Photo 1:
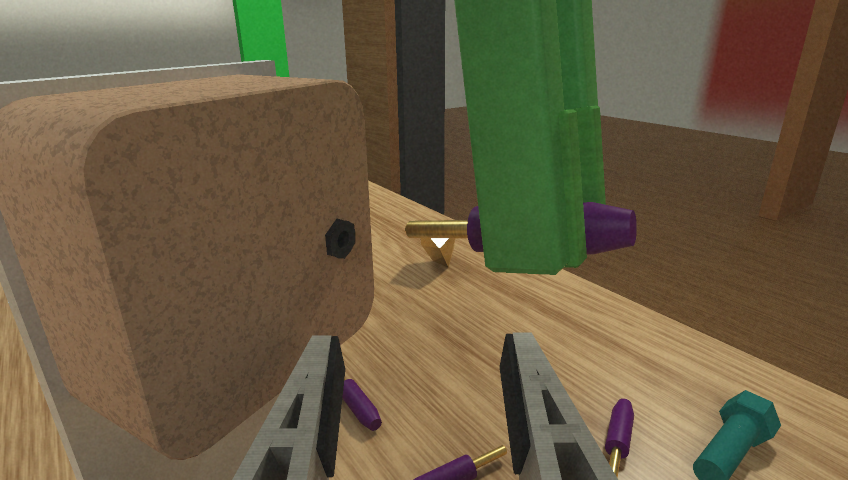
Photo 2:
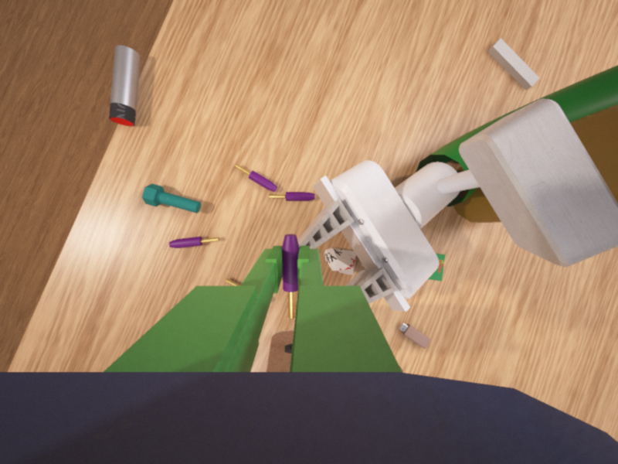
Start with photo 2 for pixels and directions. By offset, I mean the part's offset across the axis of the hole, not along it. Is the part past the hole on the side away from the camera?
No
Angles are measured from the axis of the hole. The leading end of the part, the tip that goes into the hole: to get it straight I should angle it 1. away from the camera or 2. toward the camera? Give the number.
2
